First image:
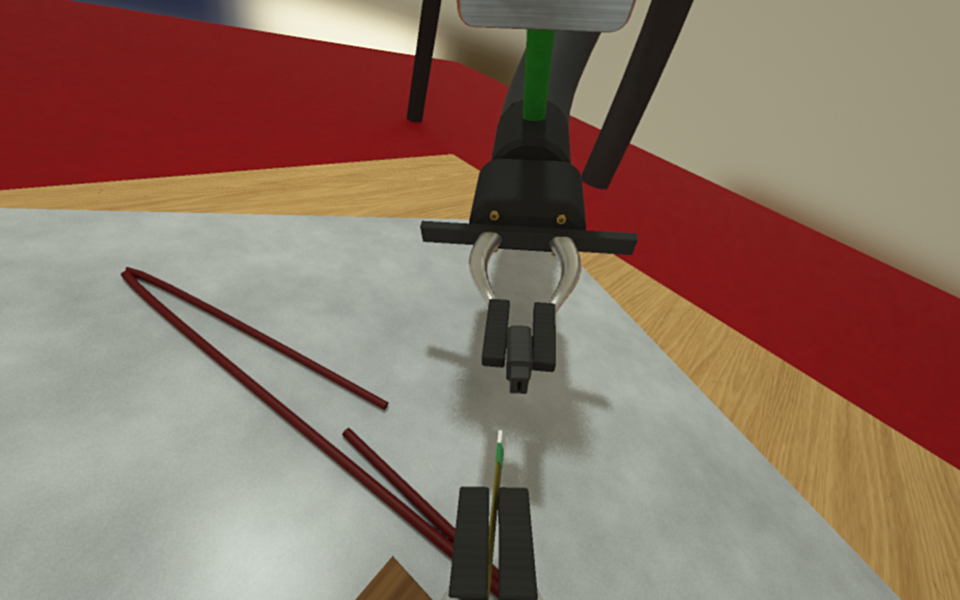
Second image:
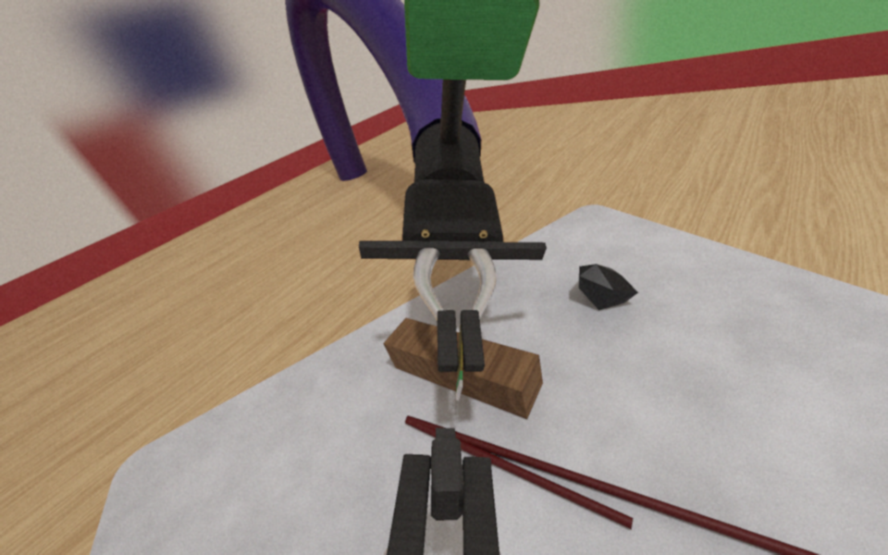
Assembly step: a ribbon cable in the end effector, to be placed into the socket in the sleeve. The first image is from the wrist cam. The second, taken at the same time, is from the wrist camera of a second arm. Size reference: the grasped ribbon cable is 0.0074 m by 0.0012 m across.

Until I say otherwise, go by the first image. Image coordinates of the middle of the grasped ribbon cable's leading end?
(502, 434)
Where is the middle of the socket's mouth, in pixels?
(519, 386)
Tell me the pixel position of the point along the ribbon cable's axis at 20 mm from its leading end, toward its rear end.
(495, 498)
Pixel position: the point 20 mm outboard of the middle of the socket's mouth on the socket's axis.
(519, 439)
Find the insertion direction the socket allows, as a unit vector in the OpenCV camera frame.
[0.05, -0.77, 0.64]
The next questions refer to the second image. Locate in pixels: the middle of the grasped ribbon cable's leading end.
(459, 393)
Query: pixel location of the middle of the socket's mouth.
(444, 440)
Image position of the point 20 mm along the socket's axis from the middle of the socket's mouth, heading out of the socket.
(443, 400)
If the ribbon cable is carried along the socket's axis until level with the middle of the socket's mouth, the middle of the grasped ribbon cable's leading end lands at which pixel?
(462, 432)
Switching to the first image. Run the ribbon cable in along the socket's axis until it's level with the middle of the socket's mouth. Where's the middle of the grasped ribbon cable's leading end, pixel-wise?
(503, 381)
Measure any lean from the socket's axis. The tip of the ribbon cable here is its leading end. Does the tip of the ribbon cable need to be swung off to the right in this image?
No.
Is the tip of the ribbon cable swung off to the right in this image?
Yes.
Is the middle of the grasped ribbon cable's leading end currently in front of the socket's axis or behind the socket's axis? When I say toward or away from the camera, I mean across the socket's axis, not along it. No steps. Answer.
In front
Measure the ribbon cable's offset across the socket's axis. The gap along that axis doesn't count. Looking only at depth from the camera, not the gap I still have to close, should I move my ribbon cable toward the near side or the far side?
Toward the far side.
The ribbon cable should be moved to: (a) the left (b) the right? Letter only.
b
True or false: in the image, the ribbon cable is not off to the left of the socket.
False
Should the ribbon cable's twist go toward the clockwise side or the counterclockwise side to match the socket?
clockwise
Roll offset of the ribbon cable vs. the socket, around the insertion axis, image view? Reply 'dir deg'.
ccw 10
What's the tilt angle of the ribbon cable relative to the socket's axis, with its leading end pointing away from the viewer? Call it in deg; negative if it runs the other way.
1
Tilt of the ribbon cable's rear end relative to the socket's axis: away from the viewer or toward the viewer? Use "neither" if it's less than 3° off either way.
neither
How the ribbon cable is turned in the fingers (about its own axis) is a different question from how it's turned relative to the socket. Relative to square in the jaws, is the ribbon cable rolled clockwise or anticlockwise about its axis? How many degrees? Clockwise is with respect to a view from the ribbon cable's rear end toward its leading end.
10° anticlockwise
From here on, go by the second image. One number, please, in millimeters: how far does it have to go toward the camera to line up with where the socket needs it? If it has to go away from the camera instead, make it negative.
-3.3 mm
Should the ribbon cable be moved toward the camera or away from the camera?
away from the camera
